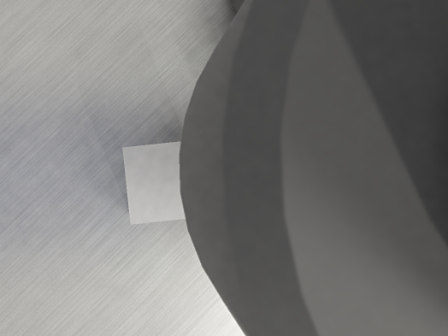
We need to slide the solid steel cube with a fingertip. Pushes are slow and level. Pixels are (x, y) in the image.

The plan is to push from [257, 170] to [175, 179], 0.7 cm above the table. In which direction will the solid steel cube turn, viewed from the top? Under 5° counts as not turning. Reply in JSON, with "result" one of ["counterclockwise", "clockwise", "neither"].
{"result": "neither"}
